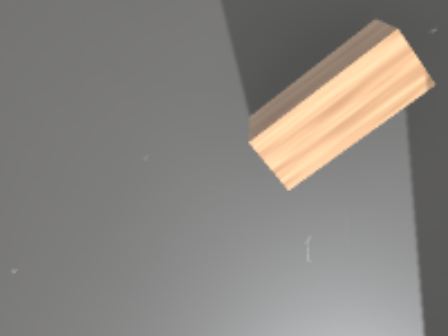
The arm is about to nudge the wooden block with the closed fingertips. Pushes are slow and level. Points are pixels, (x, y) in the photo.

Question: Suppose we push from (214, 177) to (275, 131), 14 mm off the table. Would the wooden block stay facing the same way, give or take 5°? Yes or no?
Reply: Yes
